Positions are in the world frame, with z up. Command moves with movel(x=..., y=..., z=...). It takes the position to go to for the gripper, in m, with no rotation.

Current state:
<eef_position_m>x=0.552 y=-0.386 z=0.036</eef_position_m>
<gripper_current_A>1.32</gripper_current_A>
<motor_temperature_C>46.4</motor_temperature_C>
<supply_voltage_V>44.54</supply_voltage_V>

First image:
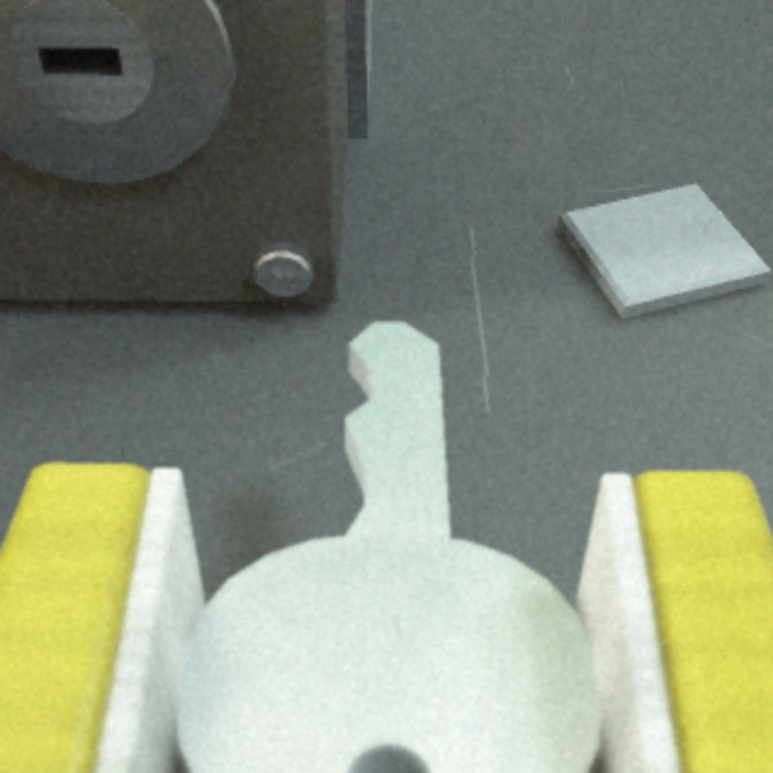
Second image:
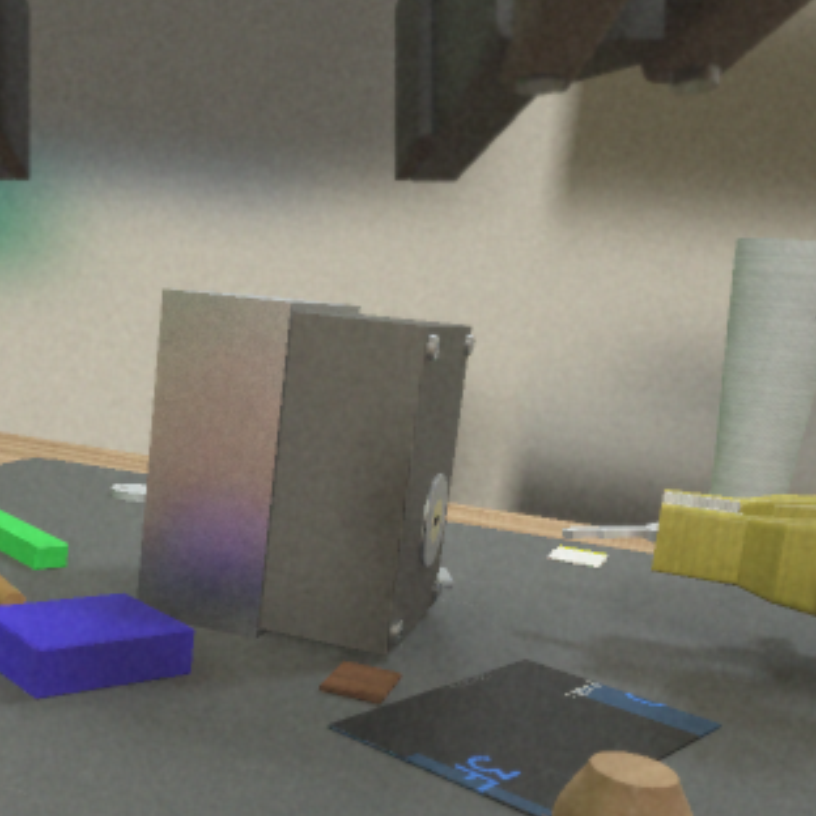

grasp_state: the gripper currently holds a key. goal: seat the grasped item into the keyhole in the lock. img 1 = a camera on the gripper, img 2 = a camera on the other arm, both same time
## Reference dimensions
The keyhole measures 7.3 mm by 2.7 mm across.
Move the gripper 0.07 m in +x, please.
movel(x=0.622, y=-0.386, z=0.036)
